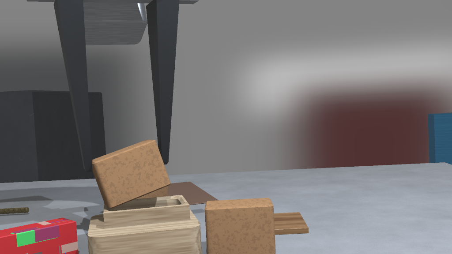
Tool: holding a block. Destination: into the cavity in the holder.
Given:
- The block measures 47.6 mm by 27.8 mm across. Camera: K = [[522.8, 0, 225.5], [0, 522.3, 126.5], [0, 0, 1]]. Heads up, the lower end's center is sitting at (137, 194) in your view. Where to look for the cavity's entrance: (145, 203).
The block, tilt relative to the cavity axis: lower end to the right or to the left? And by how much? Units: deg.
16° right
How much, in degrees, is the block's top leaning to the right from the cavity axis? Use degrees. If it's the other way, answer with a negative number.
-16
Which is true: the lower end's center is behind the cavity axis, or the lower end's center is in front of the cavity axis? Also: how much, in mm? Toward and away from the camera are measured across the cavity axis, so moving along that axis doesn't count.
Can't tell exactly from this view: probably between 4.0 mm in front and 13.0 mm behind. A closer look or another angle would help.
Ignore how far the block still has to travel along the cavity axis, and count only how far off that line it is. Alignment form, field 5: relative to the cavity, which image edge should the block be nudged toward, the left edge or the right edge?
Right edge
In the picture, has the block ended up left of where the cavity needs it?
Yes
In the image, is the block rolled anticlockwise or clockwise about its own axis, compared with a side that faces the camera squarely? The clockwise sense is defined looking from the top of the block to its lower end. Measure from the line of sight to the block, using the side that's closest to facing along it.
anticlockwise
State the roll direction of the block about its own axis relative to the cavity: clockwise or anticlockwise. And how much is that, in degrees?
9° anticlockwise
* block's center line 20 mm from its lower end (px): (128, 169)
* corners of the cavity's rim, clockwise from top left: (109, 202), (177, 196), (183, 203), (109, 210)
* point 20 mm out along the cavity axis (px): (143, 176)
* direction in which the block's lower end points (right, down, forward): [0.32, 0.94, 0.11]
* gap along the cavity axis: 6.8 mm
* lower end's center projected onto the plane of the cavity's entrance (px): (138, 203)
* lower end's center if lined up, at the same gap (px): (144, 194)
